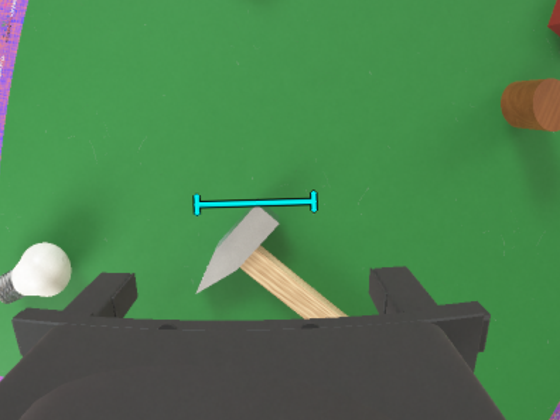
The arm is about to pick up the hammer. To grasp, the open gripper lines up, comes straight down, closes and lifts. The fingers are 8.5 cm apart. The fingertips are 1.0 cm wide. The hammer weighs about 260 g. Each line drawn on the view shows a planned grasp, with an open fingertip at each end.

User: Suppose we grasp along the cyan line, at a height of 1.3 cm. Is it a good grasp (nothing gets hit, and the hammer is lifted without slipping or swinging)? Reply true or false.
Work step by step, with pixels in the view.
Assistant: Open fingertips: (196, 204) and (313, 201)
Way in: clear.
The fingers overlap it by 0.8 cm from their tips.
They meet a corner or a slope.
That's too steep for friction to hold.
Answer: false
